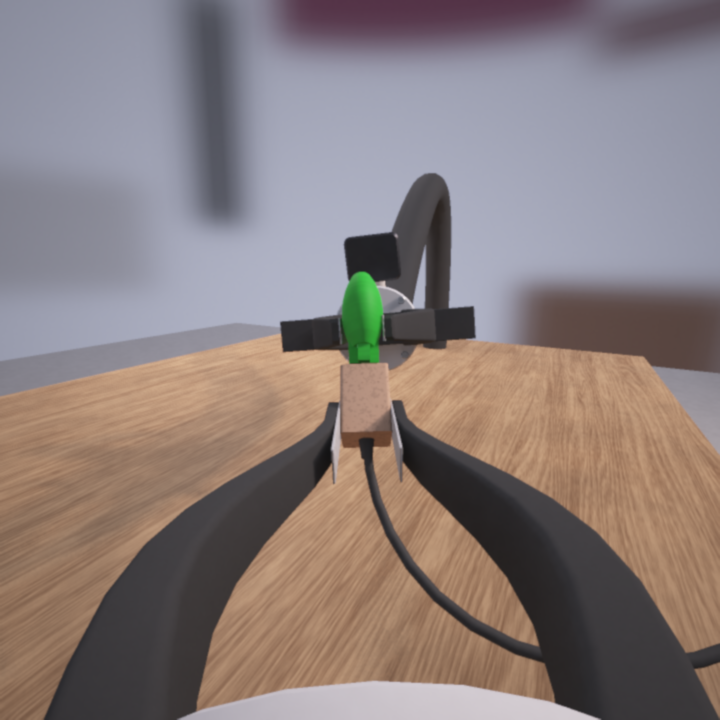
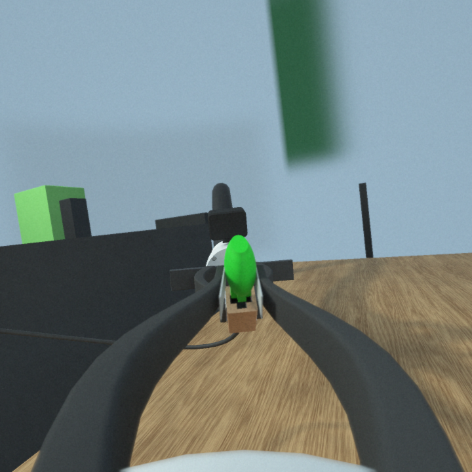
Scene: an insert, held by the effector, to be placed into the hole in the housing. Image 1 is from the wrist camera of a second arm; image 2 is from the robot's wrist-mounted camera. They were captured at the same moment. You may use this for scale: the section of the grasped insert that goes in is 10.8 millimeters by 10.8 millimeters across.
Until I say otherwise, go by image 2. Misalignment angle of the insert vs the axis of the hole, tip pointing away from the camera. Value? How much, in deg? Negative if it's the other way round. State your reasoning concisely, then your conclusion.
Tip at (240, 294)
30 mm back along its center line: (239, 250)
If it were straight, that would be at (240, 258)
The difference has a component of 9.2 px farther from the camera
At about 1.65 px/mm, that's 9.2 / 1.65 = 5.6 mm
Its back end leans asin(5.6 / 30) = 11° that way, so its tip points closer to the camera
Final answer: -11
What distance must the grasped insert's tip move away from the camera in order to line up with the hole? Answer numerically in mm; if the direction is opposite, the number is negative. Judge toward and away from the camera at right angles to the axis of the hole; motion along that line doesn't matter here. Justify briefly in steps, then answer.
Image 2: tip at (240, 294), hole at (240, 298)
Image 1: tip at (364, 364), hole at (364, 374)
Let g be the gap along the axis, d the offset away from image 2's camera, and s the offset to the right in image 2
s ≈ 0.0 mm
In image 2 it looks 2.2 mm out along the axis: 0.51 g + 0.86 d = 2.2
In image 1 it looks 3.7 mm out along the axis: 0.89 g + 0.46 d - 0.05 s = 3.7
Solving: g = 4.1 mm, d = 0.1 mm
Final answer: -0.1
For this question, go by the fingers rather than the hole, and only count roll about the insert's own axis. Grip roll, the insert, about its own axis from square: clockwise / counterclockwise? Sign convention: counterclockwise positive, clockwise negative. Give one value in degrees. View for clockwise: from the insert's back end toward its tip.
7
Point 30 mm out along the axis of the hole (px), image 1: (362, 306)
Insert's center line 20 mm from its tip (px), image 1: (362, 314)
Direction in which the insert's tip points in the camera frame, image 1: [0.03, 0.95, -0.32]
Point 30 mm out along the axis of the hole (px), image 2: (240, 264)
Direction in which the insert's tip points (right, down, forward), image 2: [0.03, 0.82, 0.57]
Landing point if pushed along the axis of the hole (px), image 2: (240, 298)
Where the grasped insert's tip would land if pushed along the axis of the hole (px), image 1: (364, 374)
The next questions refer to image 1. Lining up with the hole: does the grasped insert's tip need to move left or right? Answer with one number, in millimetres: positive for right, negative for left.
0.0
